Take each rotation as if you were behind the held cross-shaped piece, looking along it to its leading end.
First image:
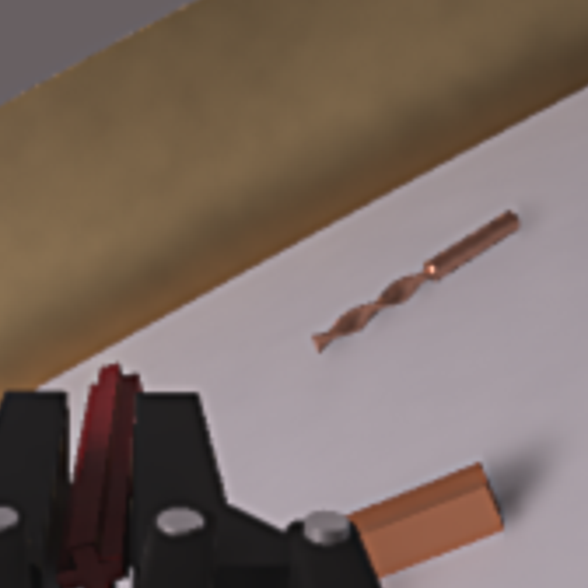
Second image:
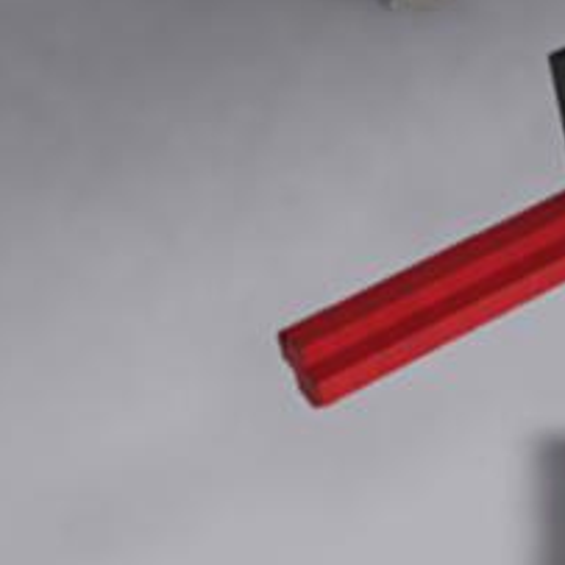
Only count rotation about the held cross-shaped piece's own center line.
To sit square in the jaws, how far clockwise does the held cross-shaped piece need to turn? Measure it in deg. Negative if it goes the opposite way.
17

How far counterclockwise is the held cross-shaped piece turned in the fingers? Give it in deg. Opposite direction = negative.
17
